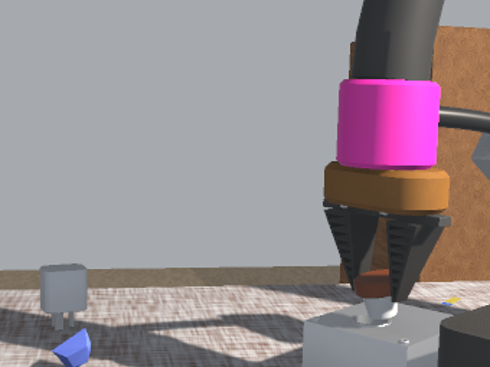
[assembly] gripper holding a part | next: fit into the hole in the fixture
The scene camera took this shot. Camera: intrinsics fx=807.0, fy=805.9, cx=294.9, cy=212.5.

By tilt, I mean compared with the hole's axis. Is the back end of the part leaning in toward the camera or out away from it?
toward

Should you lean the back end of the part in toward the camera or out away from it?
away

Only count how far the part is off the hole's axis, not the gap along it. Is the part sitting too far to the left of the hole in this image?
No

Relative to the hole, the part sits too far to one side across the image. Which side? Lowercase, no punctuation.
right

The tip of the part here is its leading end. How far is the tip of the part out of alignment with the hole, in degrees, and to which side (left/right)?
11 degrees, right

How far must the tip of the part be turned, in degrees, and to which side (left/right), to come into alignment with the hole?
11 degrees, left

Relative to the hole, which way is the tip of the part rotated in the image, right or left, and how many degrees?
Right, 11 degrees
